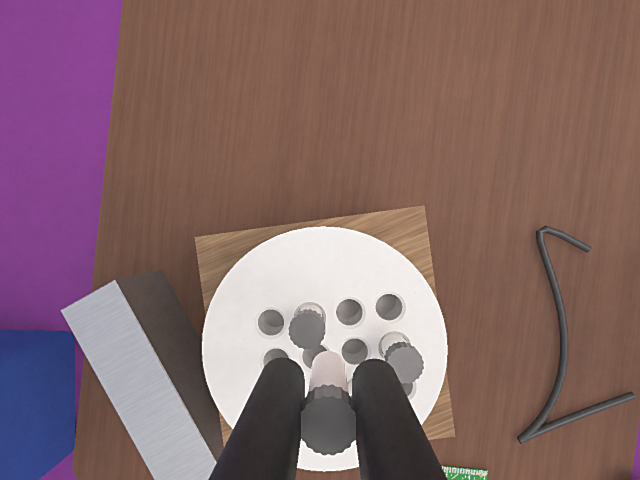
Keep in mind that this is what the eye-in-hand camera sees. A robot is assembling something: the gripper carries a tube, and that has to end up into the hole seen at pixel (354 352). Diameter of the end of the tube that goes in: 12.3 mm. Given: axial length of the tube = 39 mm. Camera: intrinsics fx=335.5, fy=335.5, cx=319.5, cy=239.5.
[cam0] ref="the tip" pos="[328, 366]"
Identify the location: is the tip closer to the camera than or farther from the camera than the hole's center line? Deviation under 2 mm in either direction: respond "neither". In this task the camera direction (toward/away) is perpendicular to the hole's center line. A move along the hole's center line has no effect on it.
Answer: Closer
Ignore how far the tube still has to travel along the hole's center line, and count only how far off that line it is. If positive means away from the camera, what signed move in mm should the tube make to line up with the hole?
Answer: +8.8 mm
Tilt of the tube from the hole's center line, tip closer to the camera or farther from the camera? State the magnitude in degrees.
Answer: 0°
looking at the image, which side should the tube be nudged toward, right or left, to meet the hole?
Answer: right
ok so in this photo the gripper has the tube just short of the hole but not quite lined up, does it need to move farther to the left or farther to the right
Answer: farther to the right
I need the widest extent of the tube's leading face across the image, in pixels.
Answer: 30
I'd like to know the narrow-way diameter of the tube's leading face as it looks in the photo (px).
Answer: 29
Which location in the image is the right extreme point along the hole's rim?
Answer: [368, 351]
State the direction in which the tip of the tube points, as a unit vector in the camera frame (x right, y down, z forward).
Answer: [0.03, -0.01, 1.00]
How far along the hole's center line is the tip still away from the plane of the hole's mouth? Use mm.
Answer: 36.2 mm
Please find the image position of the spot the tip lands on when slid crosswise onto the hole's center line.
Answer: [362, 386]
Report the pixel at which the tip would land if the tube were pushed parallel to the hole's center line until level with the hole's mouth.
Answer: [328, 336]
